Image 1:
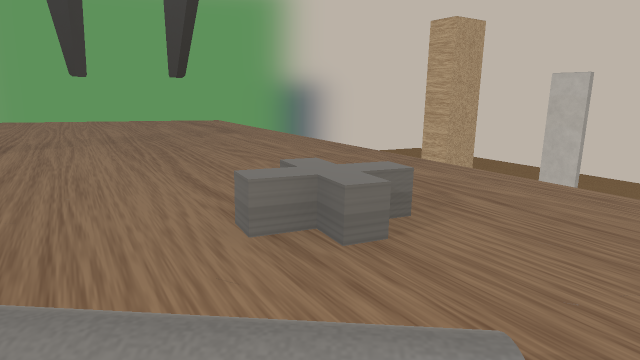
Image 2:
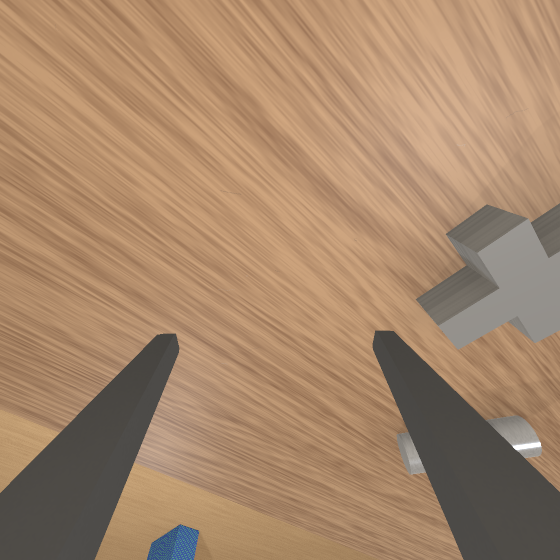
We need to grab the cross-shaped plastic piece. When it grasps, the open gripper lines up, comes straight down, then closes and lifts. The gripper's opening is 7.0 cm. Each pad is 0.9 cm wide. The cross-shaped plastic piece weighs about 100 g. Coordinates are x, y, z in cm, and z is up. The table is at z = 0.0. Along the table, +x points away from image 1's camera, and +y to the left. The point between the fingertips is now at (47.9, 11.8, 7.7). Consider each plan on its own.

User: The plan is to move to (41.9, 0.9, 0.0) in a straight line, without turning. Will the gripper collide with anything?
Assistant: Yes.

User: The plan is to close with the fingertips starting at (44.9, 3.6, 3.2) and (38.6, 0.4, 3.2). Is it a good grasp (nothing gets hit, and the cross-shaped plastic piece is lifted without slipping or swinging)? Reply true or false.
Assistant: false

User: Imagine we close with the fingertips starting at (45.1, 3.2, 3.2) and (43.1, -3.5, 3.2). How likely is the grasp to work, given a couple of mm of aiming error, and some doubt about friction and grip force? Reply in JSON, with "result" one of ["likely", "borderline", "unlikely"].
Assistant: {"result": "unlikely"}

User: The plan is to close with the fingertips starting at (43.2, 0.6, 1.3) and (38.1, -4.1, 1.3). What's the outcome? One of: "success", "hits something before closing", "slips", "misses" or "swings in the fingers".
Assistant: hits something before closing

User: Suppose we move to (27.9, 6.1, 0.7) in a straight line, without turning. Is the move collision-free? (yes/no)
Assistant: no

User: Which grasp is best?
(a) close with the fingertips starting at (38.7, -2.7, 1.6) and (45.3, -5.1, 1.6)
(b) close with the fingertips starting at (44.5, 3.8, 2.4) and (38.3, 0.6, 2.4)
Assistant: (b)

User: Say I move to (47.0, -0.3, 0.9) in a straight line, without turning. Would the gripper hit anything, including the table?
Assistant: Yes
